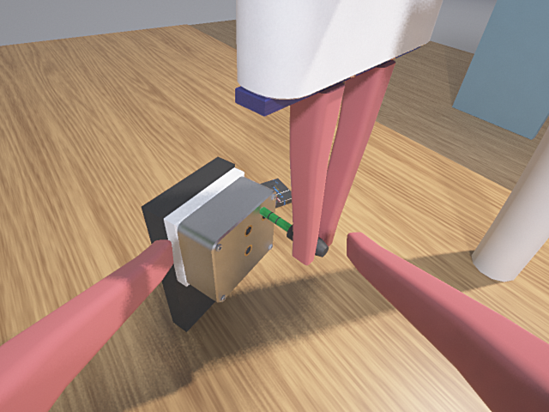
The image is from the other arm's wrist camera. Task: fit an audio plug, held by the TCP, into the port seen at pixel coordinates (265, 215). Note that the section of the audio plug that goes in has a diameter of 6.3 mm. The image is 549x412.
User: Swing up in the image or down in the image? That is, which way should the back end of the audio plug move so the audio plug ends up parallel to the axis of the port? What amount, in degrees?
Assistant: up, 7°
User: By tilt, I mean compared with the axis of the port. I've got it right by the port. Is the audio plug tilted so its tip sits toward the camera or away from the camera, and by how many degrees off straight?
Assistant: Tip away from the camera, 6°
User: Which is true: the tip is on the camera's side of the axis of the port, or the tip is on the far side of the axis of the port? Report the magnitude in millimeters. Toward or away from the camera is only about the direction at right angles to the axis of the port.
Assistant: camera's side, 11.1 mm
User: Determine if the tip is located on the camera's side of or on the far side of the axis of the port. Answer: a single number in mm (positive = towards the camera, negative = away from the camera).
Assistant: 11.1
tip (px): [261, 209]
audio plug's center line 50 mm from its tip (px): [314, 245]
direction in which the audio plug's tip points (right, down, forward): [-0.73, -0.48, 0.48]
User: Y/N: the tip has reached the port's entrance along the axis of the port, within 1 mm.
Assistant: yes
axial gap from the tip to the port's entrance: 0.5 mm
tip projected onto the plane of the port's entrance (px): [261, 209]
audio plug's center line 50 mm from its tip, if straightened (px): [320, 238]
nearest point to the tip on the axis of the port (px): [265, 215]
